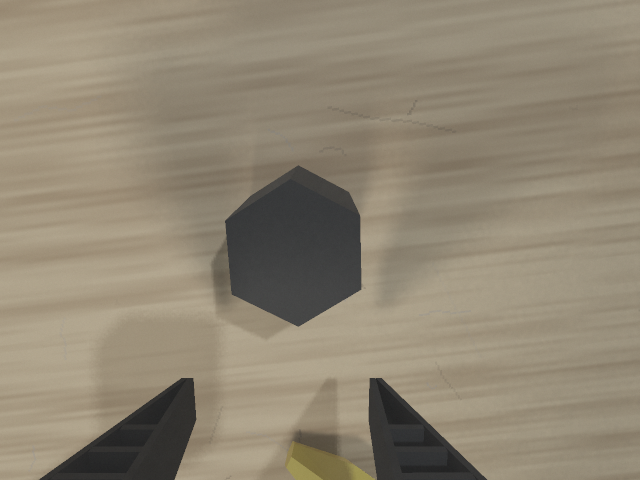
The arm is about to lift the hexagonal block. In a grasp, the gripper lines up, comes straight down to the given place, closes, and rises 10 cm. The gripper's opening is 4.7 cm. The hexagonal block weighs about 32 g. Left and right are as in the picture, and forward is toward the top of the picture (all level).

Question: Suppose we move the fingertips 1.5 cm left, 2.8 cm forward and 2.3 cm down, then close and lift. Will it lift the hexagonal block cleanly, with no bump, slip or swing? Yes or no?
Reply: No

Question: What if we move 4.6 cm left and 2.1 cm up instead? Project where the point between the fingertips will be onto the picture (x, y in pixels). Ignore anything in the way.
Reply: (74, 450)

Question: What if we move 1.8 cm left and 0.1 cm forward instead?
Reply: (214, 395)

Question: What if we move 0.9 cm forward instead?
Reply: (281, 368)
